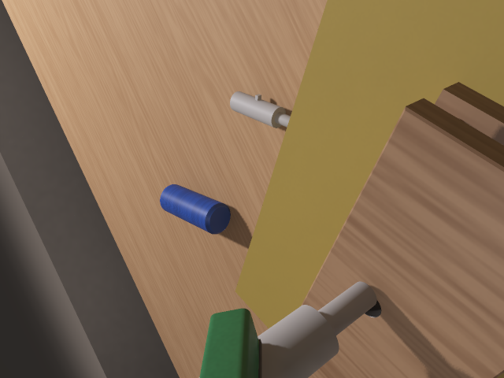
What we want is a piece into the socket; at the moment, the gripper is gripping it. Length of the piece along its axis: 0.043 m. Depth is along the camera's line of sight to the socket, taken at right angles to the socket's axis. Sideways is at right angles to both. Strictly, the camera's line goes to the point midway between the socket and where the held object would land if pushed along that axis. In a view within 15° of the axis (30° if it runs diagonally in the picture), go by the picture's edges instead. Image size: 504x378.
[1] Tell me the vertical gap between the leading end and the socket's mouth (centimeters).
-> 0.11 cm
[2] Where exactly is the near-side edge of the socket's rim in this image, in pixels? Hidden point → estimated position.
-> (375, 298)
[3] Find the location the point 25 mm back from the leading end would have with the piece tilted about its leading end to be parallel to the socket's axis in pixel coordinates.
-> (281, 368)
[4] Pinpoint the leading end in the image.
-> (366, 293)
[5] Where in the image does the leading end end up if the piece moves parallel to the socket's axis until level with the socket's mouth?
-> (369, 290)
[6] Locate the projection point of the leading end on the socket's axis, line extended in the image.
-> (365, 307)
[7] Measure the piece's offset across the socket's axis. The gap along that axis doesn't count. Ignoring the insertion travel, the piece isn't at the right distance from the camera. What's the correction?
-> Move it farther from the camera.
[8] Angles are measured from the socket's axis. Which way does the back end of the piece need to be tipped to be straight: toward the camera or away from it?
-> The back end needs to be tipped toward the camera.
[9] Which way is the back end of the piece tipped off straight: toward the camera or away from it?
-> The back end is tipped away from the camera.
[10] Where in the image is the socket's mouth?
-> (368, 304)
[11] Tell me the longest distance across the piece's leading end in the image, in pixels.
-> 29 px
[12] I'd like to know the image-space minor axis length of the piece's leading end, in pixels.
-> 15 px
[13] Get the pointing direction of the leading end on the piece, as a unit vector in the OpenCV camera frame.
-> [0.79, -0.38, 0.48]
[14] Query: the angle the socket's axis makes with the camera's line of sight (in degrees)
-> 49°
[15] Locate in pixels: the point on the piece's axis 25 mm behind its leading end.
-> (270, 365)
